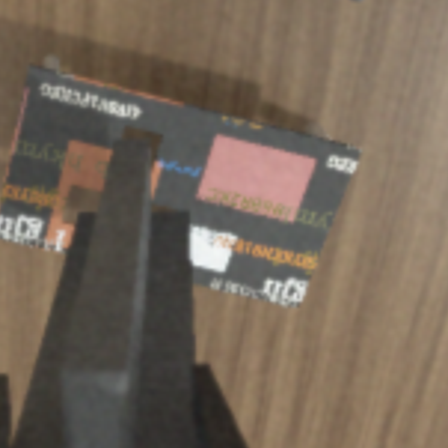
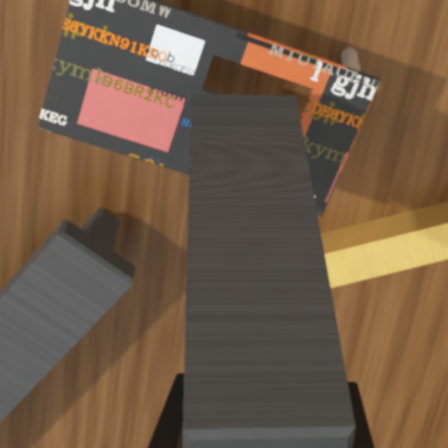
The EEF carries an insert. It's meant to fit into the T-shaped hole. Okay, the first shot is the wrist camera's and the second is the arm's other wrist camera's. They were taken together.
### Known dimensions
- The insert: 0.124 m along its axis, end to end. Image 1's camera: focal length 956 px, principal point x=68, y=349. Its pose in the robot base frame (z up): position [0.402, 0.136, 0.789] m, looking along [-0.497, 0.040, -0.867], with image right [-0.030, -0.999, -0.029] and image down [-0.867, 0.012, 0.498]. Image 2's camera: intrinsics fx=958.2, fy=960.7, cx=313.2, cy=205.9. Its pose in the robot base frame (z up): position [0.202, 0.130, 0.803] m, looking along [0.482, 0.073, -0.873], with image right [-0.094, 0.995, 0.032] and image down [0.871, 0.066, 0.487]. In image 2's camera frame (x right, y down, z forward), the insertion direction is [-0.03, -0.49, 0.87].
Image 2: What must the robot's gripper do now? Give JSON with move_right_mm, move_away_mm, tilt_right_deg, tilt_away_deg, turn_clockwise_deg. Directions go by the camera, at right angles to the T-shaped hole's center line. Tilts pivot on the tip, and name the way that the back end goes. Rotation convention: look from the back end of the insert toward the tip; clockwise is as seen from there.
{"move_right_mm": 0.9, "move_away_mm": -1.6, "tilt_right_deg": -4, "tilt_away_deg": -3, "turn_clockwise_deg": 17}
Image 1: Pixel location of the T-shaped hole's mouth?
x=128, y=184
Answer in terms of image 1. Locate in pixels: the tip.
x=133, y=193
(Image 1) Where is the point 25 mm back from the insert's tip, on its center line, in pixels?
x=129, y=226
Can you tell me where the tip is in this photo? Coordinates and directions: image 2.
x=242, y=138
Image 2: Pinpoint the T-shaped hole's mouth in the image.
x=247, y=117
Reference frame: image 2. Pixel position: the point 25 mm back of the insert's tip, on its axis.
x=245, y=186
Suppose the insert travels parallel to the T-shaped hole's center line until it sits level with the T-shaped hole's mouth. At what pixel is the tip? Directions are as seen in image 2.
x=243, y=122
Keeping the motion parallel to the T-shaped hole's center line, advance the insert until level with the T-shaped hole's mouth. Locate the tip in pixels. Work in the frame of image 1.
x=132, y=178
